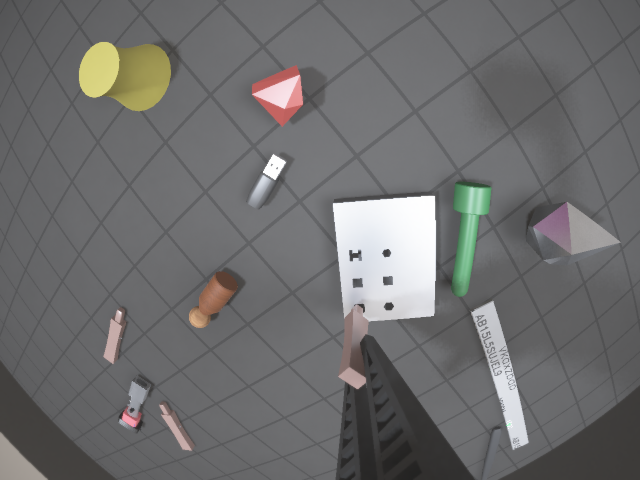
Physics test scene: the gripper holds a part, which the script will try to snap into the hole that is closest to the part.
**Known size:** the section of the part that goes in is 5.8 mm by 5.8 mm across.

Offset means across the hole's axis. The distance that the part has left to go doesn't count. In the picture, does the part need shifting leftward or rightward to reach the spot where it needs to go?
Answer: It needs shifting rightward.
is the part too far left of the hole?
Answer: yes
